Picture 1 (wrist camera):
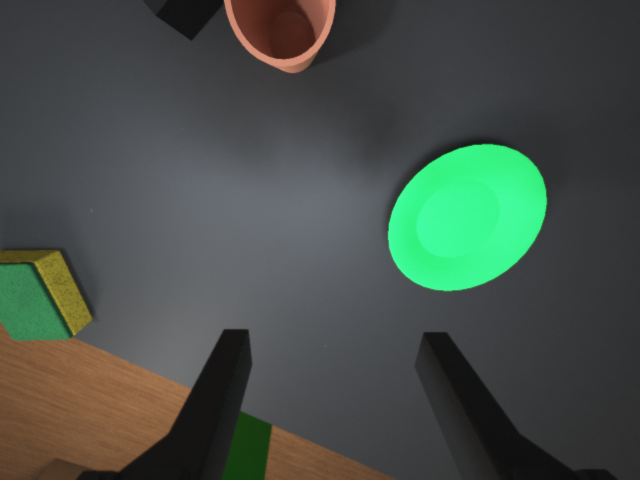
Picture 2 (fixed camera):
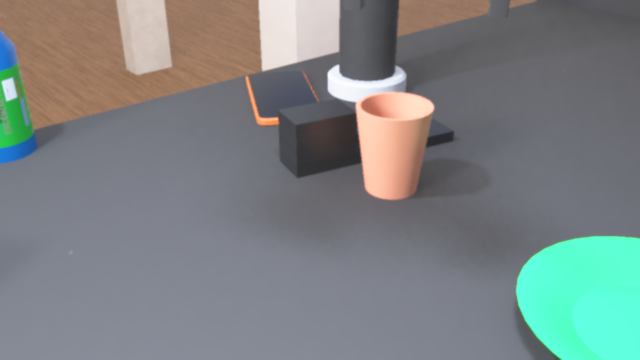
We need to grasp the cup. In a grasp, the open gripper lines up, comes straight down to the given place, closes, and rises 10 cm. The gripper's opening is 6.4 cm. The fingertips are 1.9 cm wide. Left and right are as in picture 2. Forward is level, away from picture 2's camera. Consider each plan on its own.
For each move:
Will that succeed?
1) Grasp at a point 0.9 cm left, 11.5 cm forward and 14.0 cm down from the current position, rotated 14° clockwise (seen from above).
No
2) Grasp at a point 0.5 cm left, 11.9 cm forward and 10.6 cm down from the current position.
No
